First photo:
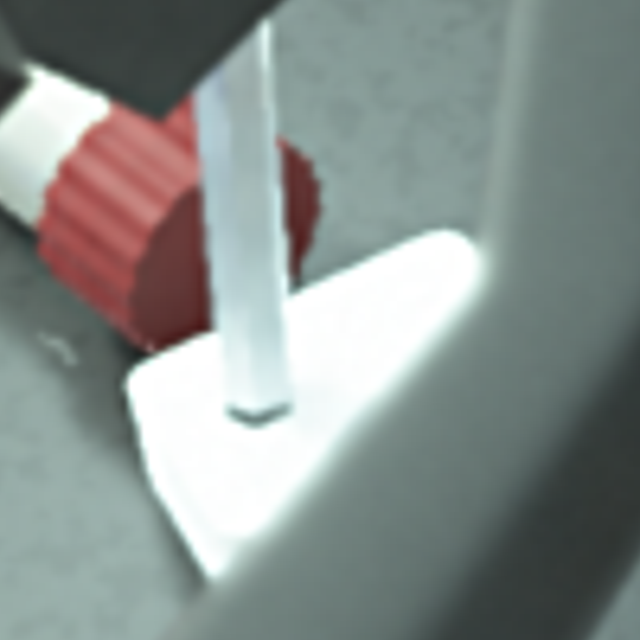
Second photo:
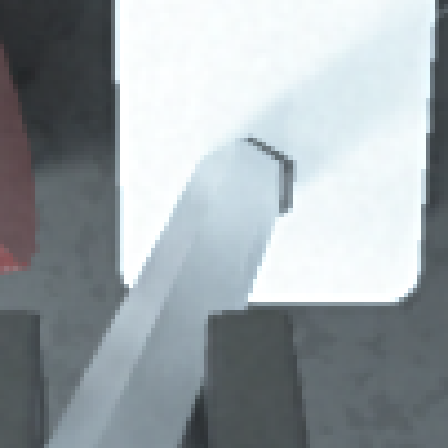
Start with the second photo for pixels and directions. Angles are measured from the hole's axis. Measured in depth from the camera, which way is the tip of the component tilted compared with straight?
Away from the camera
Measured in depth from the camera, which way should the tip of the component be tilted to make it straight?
Toward the camera
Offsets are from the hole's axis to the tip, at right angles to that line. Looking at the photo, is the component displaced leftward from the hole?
Yes
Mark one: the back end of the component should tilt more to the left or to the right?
right
